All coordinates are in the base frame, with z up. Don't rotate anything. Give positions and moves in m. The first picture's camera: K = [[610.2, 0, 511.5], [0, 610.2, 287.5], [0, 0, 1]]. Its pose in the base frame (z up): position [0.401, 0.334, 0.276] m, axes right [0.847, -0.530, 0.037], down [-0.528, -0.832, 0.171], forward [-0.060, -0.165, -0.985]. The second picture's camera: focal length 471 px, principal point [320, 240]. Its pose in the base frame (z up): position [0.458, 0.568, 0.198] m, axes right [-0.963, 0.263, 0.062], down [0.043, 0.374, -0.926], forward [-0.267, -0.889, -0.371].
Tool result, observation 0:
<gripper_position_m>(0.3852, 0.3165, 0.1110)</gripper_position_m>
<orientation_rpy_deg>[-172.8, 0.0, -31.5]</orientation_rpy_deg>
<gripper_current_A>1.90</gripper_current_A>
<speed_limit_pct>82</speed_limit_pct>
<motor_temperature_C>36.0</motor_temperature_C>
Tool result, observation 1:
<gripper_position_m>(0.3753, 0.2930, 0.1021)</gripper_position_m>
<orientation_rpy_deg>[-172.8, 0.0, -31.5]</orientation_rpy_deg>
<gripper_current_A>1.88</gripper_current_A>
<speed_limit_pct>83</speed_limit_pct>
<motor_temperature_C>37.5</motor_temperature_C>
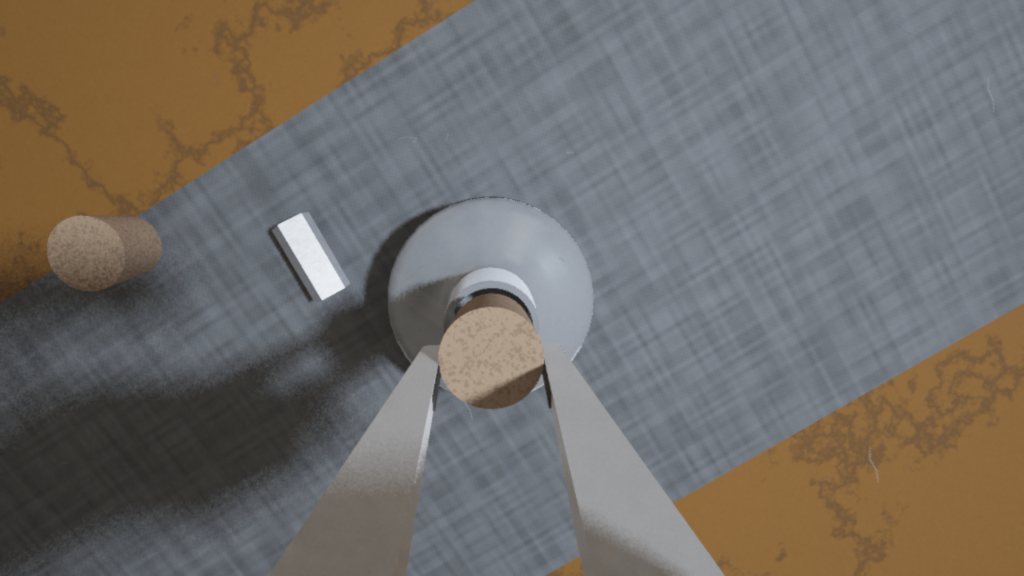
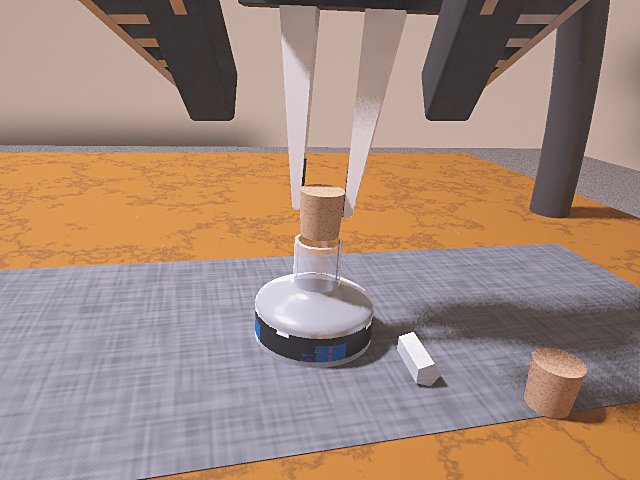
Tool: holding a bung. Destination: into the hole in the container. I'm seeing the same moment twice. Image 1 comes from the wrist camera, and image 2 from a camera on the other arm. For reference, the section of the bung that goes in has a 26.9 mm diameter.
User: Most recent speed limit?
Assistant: 83%
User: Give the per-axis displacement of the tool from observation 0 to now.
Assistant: (-0.0099, -0.0235, -0.0089)
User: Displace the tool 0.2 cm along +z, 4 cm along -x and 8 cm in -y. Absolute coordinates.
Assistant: (0.3353, 0.2130, 0.1041)
